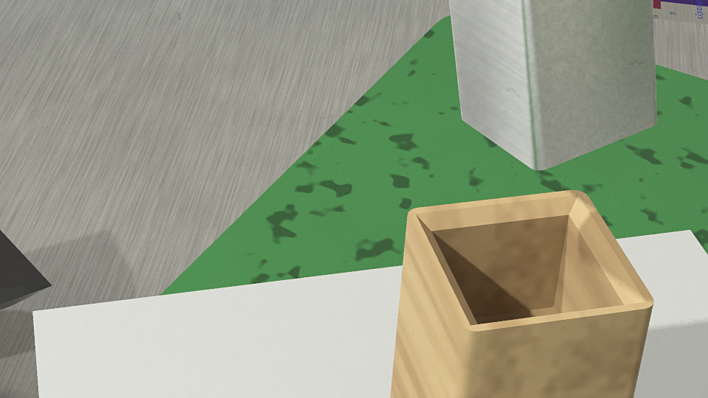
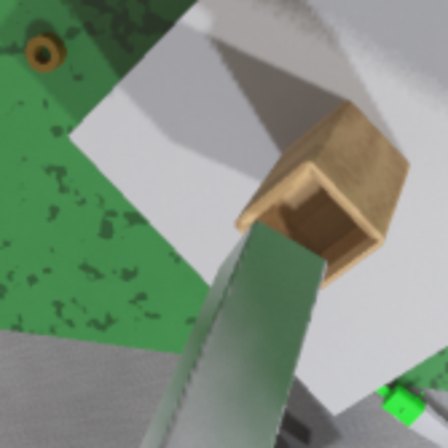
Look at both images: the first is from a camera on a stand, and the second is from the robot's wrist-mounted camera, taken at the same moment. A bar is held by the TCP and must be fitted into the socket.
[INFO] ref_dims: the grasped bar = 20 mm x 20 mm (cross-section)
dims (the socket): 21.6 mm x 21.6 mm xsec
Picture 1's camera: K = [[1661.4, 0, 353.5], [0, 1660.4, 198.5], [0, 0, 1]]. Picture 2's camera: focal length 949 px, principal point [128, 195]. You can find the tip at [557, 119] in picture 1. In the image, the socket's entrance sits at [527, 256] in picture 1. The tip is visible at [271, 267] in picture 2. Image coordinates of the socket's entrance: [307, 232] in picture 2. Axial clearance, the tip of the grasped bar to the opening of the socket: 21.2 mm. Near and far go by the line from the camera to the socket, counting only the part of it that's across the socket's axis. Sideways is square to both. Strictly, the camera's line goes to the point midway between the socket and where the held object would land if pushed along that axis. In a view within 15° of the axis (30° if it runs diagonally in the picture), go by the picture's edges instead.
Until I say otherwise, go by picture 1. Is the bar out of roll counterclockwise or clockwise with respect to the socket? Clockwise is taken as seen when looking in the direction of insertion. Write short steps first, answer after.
Across its tip, its midline runs from [496, 143] to [617, 96]
Matched to the socket, that would run from [488, 136] to [626, 103]
So it's rolled about 13° counterclockwise
=> Counterclockwise
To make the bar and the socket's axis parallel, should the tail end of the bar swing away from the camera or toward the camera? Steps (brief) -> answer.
If it were straight, the bar would be seen about 57° from end-on
It's seen about 61° from end-on
Its tail end leans 61 - 57 = 4° away from the camera, so its tip points toward the camera
=> Toward
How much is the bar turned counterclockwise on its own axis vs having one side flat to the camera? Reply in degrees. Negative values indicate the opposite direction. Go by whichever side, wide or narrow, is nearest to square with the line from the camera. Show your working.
Across its tip, its midline runs from [496, 143] to [617, 96]
Square to the camera, that would run from [484, 125] to [631, 114]
So it's rolled about 32° counterclockwise
=> 32
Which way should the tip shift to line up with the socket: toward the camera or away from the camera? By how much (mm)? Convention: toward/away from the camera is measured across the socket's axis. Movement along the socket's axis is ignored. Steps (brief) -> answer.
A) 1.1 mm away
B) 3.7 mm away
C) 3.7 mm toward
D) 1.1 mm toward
Picture 1: tip at [557, 119], socket at [527, 256]
Picture 2: tip at [271, 267], socket at [307, 232]
Let g be the gap along the axis, d the offset away from picture 1's camera, and s the offset to the right in picture 1
s ≈ 1.3 mm
In picture 1 it looks 19.1 mm out along the axis: 0.8 g + 0.61 d = 19.1
In picture 2 it looks -3.6 mm across the axis (right is positive): -0.73 d - 0.68 s = -3.6
Solving: g = 21.0 mm, d = 3.7 mm
=> C
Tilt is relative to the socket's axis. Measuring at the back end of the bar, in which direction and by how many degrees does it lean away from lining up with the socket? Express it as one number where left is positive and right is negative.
+11°
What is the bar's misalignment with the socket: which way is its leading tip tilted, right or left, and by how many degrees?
Right, 11 degrees
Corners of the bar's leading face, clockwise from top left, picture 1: [457, 116], [576, 71], [662, 123], [537, 172]
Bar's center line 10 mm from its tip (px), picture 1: [553, 54]
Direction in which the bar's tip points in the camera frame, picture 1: [0.13, 0.85, 0.51]
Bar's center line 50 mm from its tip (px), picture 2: [214, 421]
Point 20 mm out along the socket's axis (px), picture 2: [289, 266]
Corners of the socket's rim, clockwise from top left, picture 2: [248, 225], [308, 176], [368, 239], [305, 285]
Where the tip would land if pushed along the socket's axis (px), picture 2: [291, 230]
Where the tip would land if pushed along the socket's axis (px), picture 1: [538, 242]
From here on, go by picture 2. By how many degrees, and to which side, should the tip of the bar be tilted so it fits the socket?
6° to the right
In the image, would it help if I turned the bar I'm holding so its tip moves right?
Yes
